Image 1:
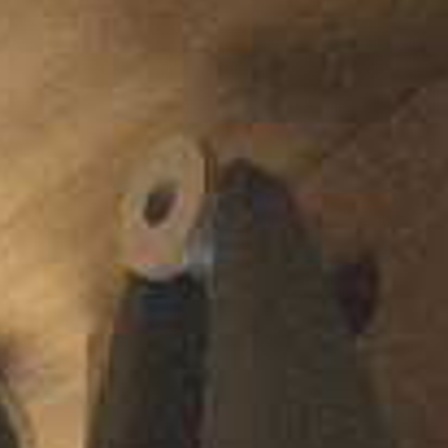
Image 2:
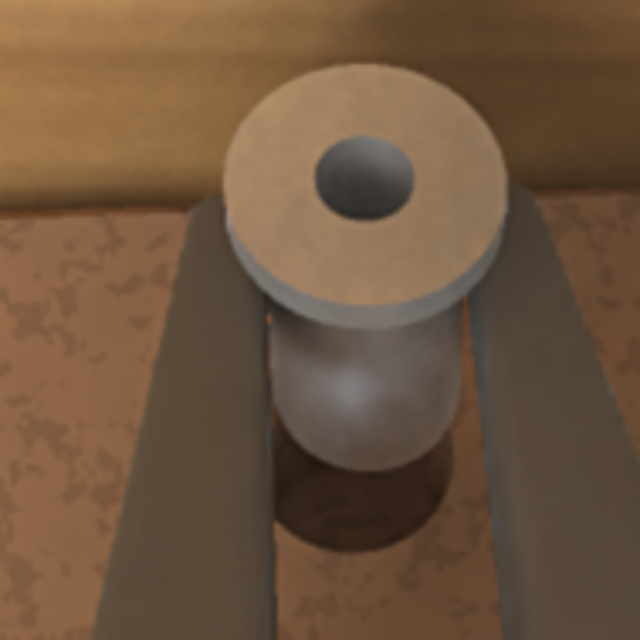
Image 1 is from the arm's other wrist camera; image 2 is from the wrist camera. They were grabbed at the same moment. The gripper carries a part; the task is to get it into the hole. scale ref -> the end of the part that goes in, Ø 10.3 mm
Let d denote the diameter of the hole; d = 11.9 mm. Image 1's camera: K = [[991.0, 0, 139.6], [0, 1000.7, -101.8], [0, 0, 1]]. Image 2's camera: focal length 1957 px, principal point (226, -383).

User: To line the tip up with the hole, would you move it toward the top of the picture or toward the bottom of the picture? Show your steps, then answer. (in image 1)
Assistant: Tip at (298, 263), hole at (339, 291)
Gap along the axis ≈ 6.9 mm
Pushed straight in, it lands at (345, 284)
Its miss has a component of 8.6 px toward the top of the picture
Scale that way ≈ 9.63 px/mm
Offset = 8.6 / 9.63 = 0.9 mm
Answer: down

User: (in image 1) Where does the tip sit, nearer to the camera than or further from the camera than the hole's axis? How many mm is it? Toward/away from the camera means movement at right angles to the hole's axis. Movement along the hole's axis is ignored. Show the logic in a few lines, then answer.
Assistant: Image 1: tip at (298, 263), hole at (339, 291)
Image 2: tip at (365, 380), hole at (350, 450)
Let g be the gap along the axis, d the offset away from image 1's camera, and s the offset downward in image 1
s ≈ -0.9 mm
In image 1 it looks 4.8 mm out along the axis: 0.75 g + 0.66 d = 4.8
In image 2 it looks 1.0 mm across the axis (right is positive): -0.77 d - 0.64 s = 1.0
Solving: g = 6.9 mm, d = -0.6 mm
Answer: nearer, 0.6 mm
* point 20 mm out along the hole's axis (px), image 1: (197, 229)
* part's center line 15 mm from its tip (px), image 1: (189, 214)
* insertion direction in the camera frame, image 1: [0.80, 0.46, 0.38]
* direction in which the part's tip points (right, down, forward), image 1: [0.79, 0.47, 0.39]
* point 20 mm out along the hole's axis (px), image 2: (343, 250)
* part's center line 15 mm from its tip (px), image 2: (364, 223)
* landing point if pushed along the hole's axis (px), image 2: (367, 444)

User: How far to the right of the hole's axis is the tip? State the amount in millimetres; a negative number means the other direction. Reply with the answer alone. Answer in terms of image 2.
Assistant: +1.0

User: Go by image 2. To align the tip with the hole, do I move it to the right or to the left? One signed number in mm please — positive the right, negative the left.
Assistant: -1.0
